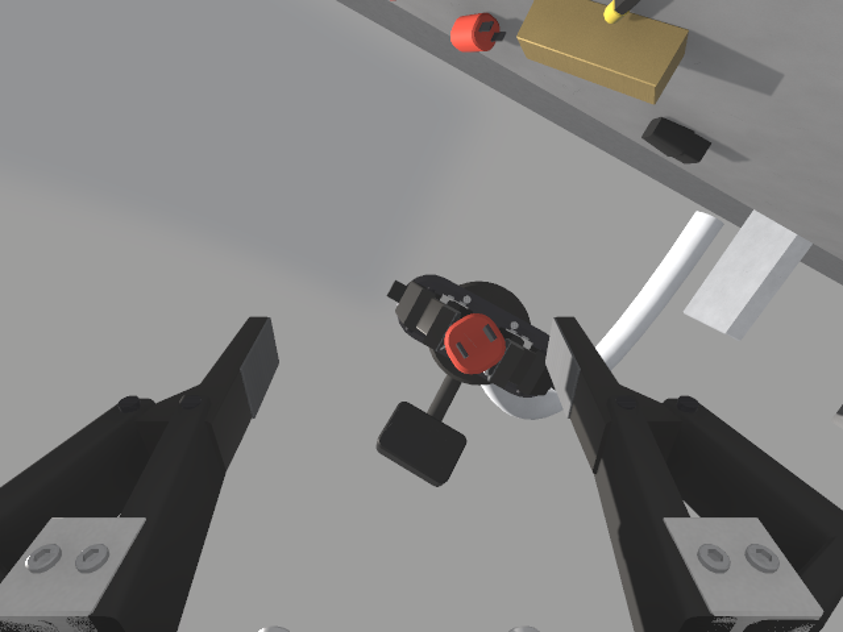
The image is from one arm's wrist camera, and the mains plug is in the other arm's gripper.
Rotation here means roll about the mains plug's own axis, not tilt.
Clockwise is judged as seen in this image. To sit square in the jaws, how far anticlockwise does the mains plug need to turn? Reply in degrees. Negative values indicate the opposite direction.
29
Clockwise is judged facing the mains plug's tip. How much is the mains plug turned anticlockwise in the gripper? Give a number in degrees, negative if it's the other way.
-29
